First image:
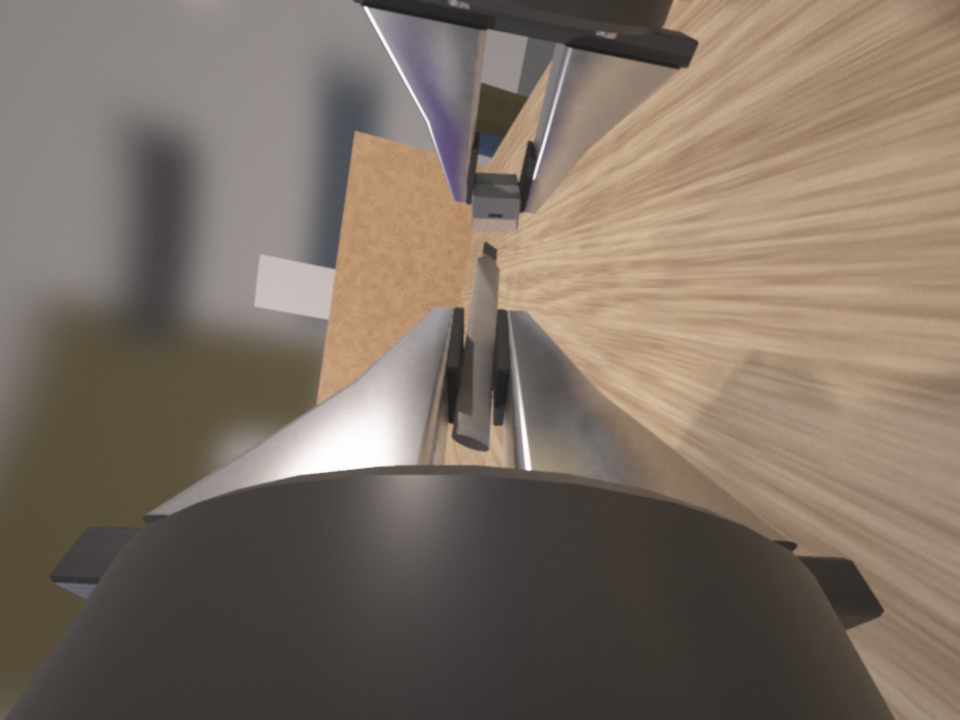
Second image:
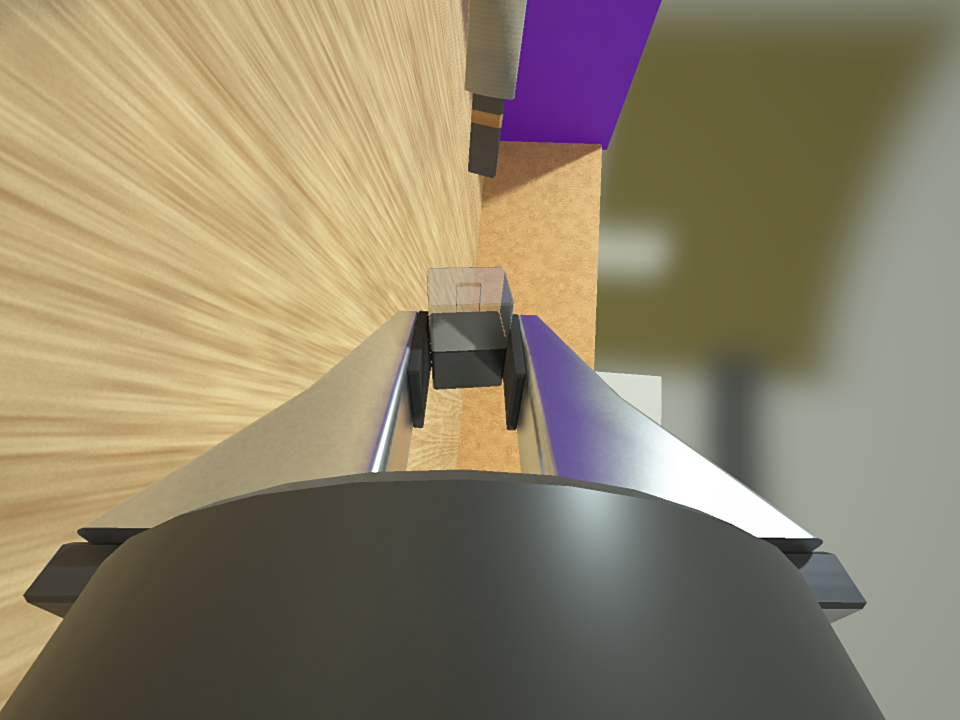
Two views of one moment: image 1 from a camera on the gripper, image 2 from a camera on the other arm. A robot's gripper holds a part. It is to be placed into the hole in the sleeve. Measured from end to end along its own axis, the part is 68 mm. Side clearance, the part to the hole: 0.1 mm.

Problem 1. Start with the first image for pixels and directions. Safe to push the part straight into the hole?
Not yet. Swing the part's tail end 2 deg right, pivoting on its tip. Turn it 31 deg counterclockwise, as seen from its tail end. Shift the part 1.5 mm right and 1.2 mm towards the camera. Then slide it straight in.
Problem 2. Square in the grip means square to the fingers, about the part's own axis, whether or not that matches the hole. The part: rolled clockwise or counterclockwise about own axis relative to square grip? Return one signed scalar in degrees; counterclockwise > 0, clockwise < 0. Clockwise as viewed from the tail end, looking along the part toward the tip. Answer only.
-31
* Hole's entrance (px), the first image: x=495, y=215
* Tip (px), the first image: x=490, y=246
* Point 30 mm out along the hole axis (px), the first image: x=495, y=259
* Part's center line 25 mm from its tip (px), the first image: x=485, y=295
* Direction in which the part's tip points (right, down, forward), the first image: [0.07, -0.69, 0.72]
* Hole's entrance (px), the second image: x=468, y=284
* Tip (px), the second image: x=481, y=174
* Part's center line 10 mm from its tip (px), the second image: x=488, y=97
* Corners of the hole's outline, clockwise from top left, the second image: x=456, y=282, x=480, y=282, x=481, y=286, x=457, y=286
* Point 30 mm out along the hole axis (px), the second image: x=476, y=98
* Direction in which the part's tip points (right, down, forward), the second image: [-0.09, 0.70, 0.70]
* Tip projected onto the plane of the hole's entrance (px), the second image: x=475, y=280
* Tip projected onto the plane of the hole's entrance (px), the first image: x=490, y=219
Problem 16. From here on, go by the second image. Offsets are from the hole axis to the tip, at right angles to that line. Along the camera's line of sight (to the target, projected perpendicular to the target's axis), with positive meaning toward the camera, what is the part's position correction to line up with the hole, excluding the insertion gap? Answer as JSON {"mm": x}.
{"mm": 1.4}
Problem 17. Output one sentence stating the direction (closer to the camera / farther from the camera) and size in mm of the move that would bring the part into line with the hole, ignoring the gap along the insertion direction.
Move it 1.4 mm closer to the camera.
